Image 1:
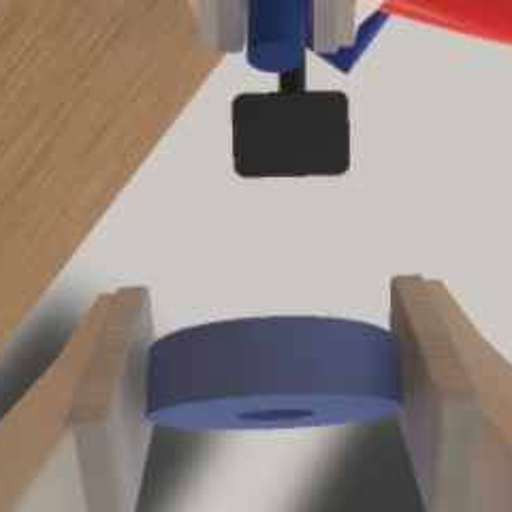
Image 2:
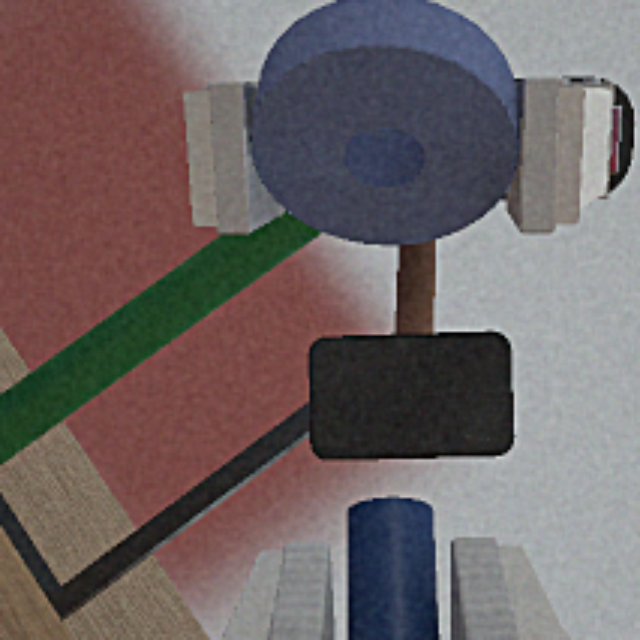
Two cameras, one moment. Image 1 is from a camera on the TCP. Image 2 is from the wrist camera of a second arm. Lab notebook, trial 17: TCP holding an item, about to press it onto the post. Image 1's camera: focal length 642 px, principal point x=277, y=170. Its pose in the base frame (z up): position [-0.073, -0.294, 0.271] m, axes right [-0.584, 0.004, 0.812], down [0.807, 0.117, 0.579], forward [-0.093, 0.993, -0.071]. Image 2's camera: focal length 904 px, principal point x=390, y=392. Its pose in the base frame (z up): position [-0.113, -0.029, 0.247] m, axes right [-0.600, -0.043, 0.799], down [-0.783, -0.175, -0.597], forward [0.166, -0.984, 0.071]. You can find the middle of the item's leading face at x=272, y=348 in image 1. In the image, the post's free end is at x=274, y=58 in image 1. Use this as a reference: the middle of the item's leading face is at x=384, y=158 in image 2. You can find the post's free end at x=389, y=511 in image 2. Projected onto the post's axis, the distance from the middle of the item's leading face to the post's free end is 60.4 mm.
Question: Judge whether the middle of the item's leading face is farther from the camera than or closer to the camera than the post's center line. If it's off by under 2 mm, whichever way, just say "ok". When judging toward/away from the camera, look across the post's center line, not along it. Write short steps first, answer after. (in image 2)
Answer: Leading end at x=384, y=158, post at x=389, y=511
Gap along the axis ≈ 60.4 mm
Pushed straight on, it lands at x=394, y=503
Its miss has a component of 8.0 px closer to the camera
Scale that way ≈ 2.25 px/mm
Offset = 8.0 / 2.25 = 3.6 mm
Final answer: Closer
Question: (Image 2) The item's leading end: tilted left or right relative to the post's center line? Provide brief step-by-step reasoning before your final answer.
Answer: Leading end at x=384, y=158
10 mm back along its center line: x=386, y=116
If it were straight, that would be at x=383, y=112
The difference has a component of 3.7 px right
At about 5.77 px/mm, that's 3.7 / 5.77 = 0.6 mm
Its tail end leans asin(0.6 / 10) = 3° that way, so its leading end points left
Final answer: Left
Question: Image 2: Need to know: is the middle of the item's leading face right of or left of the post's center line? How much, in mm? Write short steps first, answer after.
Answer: Leading end at x=384, y=158, post at x=389, y=511
Gap along the axis ≈ 60.4 mm
Pushed straight on, it lands at x=394, y=503
Its miss has a component of 4.3 px right
Scale that way ≈ 7.09 px/mm
Offset = 4.3 / 7.09 = 0.6 mm
Final answer: 0.6 mm right
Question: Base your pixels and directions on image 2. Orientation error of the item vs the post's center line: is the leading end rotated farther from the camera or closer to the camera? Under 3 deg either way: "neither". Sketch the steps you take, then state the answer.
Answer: Leading end at x=384, y=158
10 mm back along its center line: x=386, y=116
If it were straight, that would be at x=383, y=112
The difference has a component of 4.1 px farther from the camera
At about 4.1 px/mm, that's 4.1 / 4.1 = 1.0 mm
Its tail end leans asin(1.0 / 10) = 6° that way, so its leading end points closer to the camera
Final answer: Closer
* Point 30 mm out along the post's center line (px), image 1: x=272, y=188
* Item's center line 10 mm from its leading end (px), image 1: x=275, y=404
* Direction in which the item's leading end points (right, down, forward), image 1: [-0.04, -0.88, 0.47]
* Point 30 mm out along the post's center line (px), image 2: x=385, y=327
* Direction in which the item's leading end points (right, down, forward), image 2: [-0.04, 0.86, -0.52]
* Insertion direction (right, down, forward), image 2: [0.03, 0.90, -0.43]
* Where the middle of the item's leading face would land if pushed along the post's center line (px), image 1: x=278, y=66
